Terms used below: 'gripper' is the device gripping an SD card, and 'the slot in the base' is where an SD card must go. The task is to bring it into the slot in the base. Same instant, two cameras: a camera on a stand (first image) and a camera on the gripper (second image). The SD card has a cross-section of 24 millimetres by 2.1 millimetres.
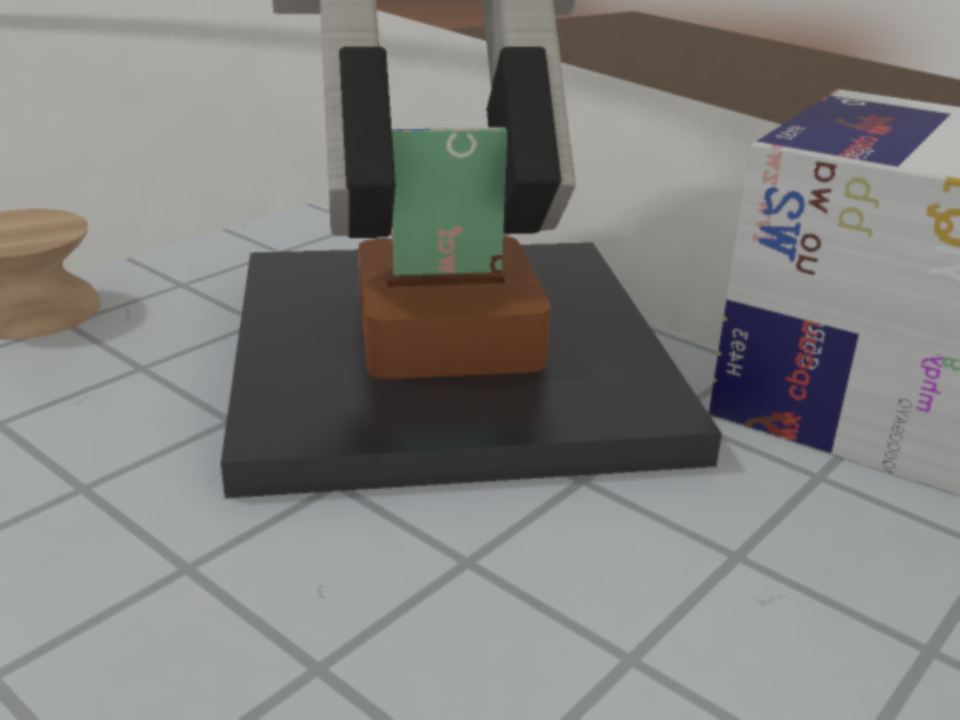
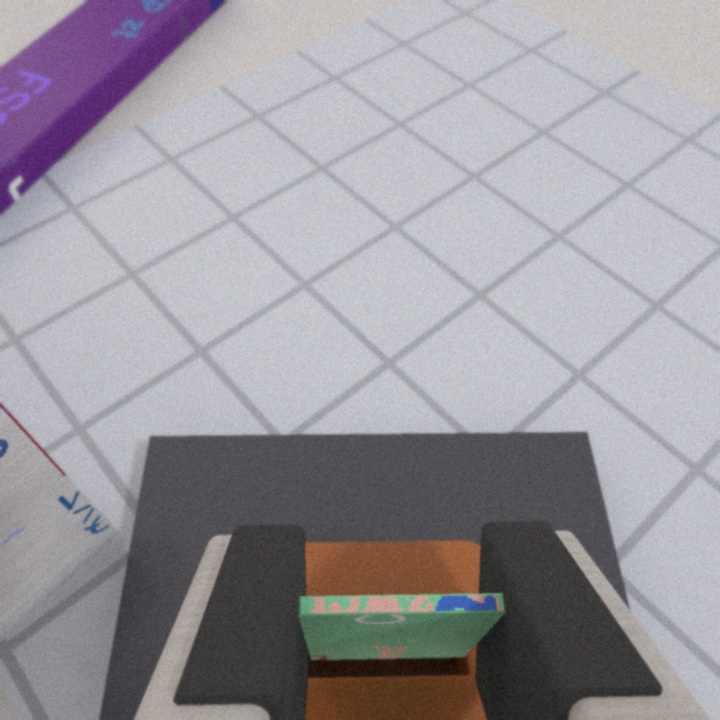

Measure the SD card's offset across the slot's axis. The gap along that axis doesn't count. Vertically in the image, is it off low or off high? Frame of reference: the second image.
High
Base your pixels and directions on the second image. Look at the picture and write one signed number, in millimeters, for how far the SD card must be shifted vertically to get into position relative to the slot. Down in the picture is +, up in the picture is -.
+1 mm
